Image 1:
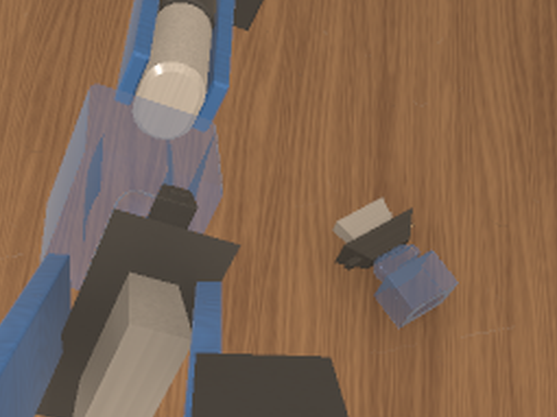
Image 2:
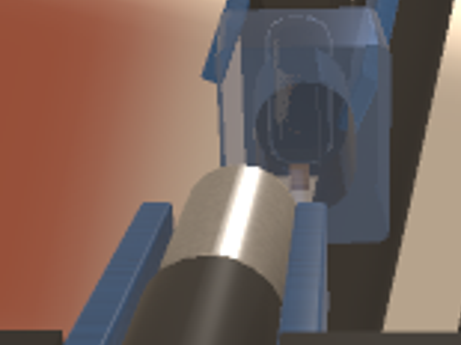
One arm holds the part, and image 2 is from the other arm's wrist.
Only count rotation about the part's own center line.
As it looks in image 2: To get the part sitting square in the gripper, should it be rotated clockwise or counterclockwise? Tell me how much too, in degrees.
Clockwise, 21 degrees

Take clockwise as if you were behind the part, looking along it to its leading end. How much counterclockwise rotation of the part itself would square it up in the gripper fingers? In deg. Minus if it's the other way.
21

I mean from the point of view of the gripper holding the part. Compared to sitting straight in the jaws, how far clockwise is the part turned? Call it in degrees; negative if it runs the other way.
21

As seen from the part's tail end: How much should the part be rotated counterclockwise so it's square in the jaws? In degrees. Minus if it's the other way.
21
